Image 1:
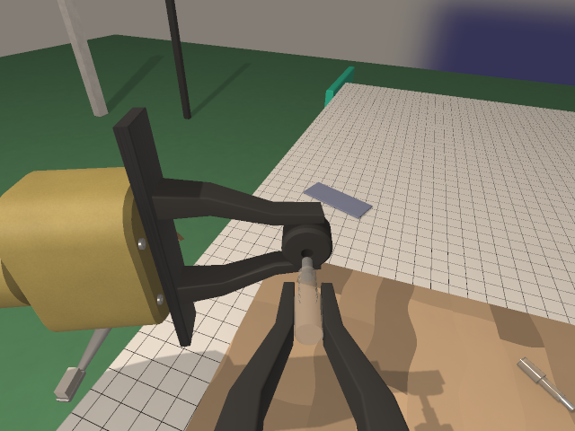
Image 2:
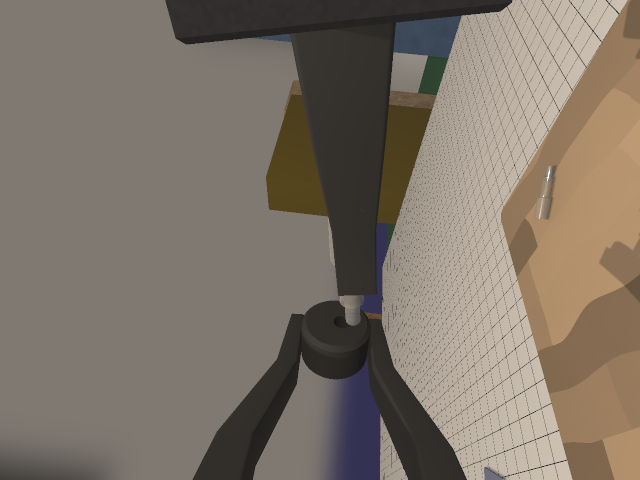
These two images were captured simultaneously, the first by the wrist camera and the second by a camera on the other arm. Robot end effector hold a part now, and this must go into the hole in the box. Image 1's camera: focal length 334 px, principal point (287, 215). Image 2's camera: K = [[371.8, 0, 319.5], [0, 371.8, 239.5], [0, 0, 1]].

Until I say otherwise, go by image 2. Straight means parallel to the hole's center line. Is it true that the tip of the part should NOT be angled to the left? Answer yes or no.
no
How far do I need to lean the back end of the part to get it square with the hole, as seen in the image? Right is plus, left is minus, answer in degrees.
7°
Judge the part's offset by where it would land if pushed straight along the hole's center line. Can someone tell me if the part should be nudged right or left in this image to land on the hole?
It should be nudged left.
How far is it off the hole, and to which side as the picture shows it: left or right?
3.8 mm to the right
